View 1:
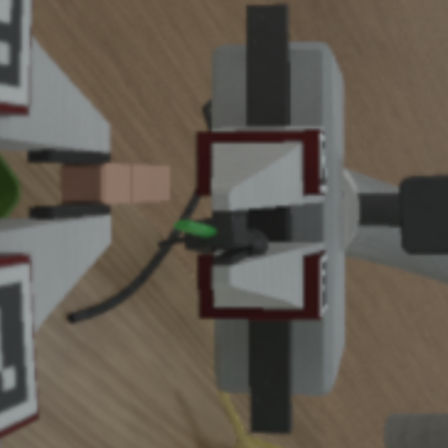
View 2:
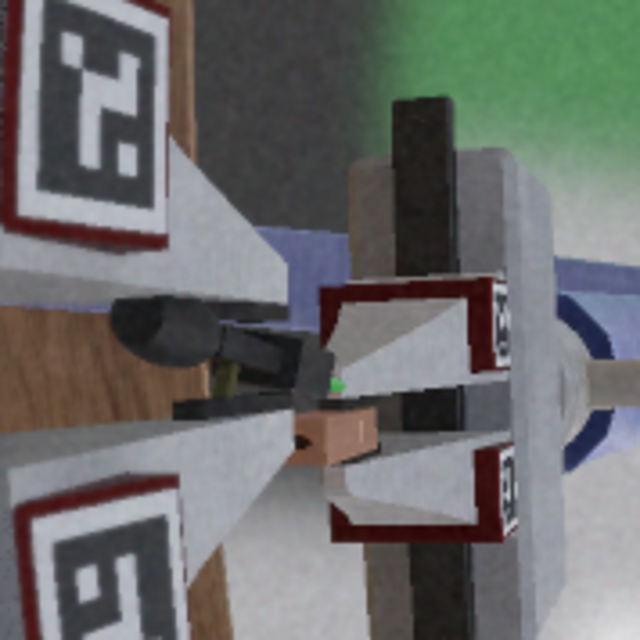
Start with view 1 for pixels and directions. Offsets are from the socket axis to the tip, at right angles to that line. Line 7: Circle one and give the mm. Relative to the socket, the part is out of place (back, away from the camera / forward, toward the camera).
Forward, toward the camera, 5.3 mm
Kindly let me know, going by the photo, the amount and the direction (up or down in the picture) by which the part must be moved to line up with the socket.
Up, 7.6 mm
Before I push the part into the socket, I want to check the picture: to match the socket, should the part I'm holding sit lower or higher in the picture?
higher
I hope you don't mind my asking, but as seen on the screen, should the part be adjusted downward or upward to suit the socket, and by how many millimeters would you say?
Upward, 7.6 mm
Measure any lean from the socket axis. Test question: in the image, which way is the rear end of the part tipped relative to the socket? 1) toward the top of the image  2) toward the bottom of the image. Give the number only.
2
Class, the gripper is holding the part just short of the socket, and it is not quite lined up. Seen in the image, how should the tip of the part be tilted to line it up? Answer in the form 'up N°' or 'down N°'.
down 9°
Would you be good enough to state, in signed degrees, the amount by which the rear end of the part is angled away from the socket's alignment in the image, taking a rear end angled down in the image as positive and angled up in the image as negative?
+9°
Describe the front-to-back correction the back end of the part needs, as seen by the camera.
Leaning toward the camera
